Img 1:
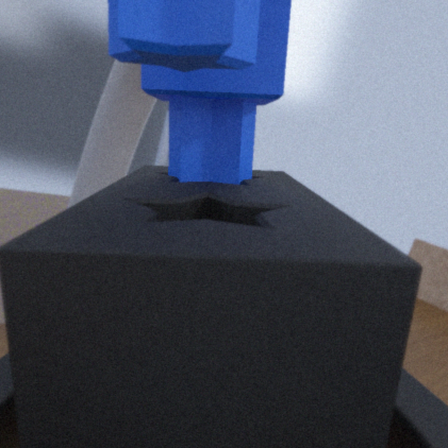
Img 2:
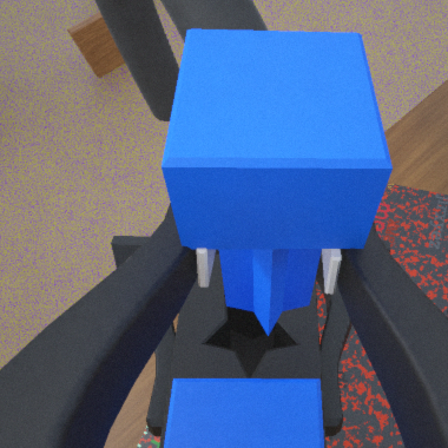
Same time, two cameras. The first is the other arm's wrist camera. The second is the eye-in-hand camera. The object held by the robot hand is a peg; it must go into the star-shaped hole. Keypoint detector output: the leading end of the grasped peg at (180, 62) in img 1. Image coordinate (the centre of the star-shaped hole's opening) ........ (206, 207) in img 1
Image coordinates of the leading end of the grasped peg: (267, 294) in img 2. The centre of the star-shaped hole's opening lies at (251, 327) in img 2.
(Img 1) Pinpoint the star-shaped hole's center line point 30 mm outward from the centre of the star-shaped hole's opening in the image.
(213, 17)
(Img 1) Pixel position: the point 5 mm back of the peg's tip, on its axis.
(181, 27)
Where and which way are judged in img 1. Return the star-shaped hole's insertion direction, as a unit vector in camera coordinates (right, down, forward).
[-0.04, 0.95, 0.30]
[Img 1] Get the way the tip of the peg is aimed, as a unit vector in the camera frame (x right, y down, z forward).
[-0.05, 0.96, 0.28]
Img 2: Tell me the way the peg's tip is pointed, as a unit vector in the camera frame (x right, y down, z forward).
[-0.05, 0.64, 0.77]
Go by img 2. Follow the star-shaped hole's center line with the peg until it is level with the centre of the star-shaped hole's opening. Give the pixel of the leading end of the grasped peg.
(266, 323)
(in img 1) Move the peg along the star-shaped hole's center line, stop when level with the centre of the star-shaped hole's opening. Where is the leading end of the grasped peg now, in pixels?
(178, 207)
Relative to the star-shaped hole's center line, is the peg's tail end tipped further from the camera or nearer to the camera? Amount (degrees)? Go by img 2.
1° nearer
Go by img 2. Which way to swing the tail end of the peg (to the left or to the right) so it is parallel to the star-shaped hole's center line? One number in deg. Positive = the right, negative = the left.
1
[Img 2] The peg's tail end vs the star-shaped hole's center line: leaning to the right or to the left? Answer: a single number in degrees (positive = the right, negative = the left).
-1
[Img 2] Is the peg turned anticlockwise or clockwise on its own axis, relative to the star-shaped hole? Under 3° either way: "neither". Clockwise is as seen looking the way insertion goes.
neither
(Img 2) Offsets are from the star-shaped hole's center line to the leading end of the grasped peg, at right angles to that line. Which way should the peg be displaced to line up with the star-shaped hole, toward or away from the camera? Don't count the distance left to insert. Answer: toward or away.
toward
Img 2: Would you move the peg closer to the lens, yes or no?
Yes
